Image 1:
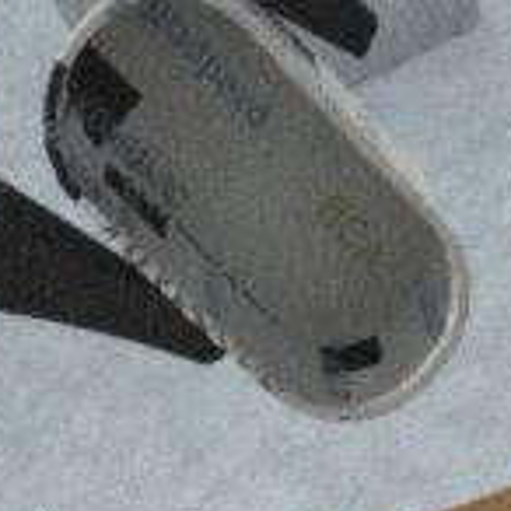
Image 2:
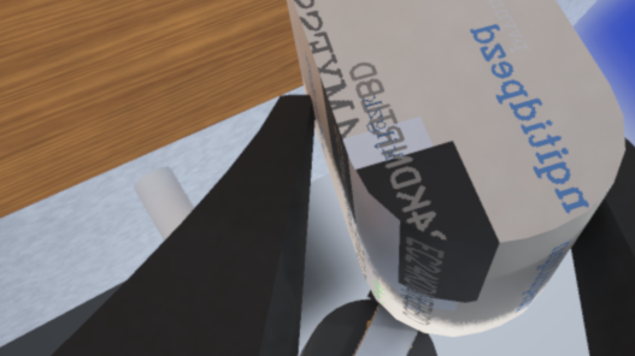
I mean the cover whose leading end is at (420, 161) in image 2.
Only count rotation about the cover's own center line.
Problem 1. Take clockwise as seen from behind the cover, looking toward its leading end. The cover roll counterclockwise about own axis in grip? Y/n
Yes
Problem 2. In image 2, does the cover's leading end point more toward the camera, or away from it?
Away
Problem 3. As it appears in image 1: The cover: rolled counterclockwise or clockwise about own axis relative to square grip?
Clockwise
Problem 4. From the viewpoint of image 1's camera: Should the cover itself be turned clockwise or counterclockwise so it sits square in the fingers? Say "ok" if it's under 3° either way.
Counterclockwise
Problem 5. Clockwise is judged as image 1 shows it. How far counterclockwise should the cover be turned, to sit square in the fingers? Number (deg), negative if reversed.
19
